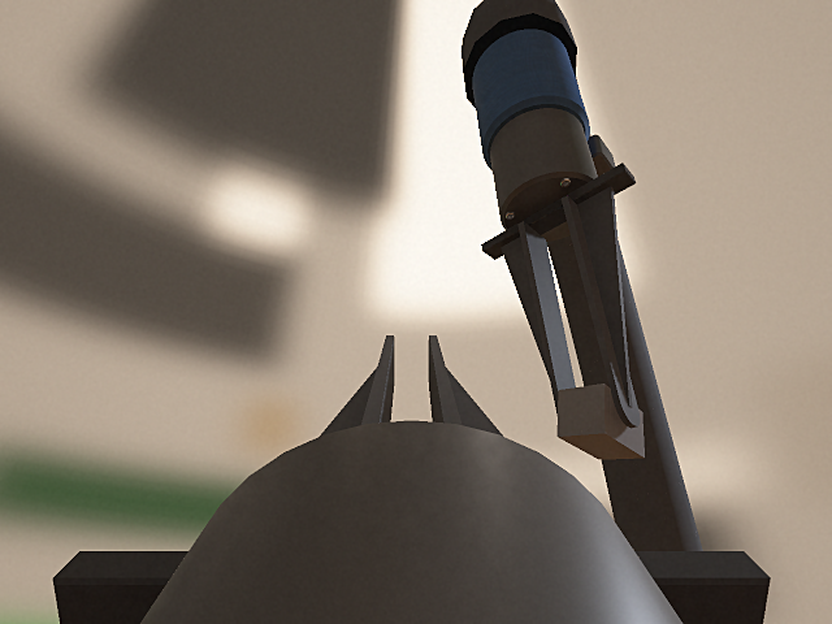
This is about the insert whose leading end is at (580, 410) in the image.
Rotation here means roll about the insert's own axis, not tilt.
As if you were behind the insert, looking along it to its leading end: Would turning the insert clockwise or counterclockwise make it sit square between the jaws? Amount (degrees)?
10° clockwise
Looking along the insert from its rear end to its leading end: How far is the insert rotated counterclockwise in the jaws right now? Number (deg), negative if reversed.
10
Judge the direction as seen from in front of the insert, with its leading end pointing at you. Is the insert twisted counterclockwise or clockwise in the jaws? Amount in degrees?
10° clockwise
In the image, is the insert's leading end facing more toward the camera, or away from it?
toward
